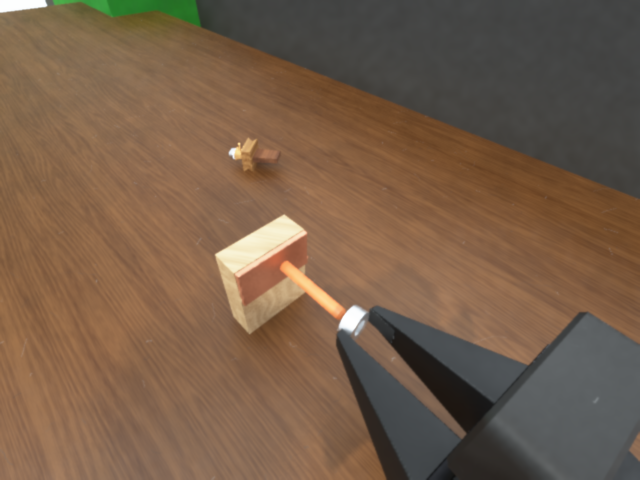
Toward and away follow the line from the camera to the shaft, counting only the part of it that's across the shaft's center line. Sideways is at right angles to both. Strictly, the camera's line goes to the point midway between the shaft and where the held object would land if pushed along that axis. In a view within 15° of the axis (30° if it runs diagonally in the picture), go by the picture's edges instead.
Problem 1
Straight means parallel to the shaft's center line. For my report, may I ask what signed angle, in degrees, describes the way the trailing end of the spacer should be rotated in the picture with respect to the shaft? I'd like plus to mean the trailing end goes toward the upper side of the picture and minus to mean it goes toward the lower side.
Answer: -7°
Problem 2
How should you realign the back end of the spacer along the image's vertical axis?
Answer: Tilt it down
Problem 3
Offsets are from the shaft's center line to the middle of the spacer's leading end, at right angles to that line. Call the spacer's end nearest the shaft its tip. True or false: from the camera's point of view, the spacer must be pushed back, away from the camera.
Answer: True
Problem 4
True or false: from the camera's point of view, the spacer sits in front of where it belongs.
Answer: True
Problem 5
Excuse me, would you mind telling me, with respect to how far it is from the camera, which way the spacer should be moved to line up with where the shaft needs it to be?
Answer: Farther from the camera
